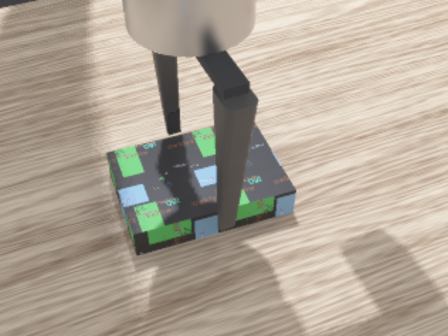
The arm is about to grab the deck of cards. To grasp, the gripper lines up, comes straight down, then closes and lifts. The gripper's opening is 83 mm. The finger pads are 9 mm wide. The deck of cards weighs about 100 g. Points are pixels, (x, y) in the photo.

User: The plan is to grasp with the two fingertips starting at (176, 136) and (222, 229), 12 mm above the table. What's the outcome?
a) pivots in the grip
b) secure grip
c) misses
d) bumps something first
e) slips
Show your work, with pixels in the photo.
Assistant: Way in: clear.
The fingers overlap it by 8 mm from their tips.
Width at the pads: 68 mm
Once gripped, the pads press on it head-on.
Weight: about 100 g
Center of mass: (198, 181), 0 mm horizontally from the middle of where it's gripped
The pads can hold that.
Answer: b
